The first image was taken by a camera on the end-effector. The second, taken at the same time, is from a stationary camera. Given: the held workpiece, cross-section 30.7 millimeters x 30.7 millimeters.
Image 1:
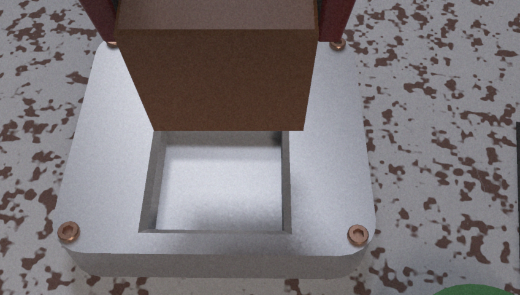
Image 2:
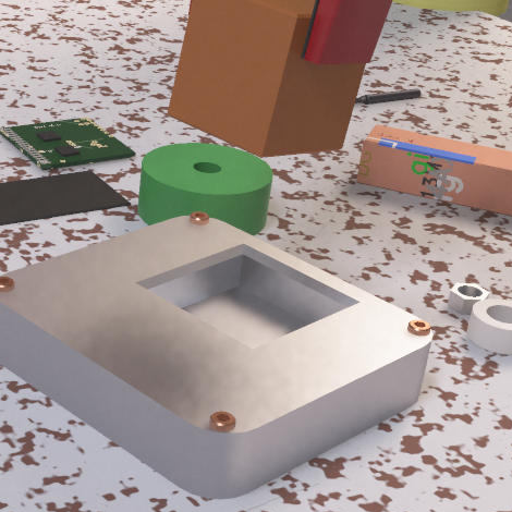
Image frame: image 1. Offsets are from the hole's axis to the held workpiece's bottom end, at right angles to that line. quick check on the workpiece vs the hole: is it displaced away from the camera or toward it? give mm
toward the camera, 0.7 mm

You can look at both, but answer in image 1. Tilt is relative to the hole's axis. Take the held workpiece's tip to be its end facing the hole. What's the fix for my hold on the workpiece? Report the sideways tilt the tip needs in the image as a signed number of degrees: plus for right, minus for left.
-1.7°

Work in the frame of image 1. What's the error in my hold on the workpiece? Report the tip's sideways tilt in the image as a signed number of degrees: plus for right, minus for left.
1.7°

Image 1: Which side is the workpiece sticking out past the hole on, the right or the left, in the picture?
right

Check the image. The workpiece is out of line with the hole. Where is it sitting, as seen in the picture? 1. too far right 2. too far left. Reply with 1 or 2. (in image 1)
1

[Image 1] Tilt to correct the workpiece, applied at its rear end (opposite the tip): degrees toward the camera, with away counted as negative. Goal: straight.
-9.0°

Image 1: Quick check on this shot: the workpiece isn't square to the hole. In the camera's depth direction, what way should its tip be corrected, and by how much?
Toward the camera, 9.0°

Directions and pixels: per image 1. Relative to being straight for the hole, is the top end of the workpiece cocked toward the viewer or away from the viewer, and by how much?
Toward the viewer, 9.0°
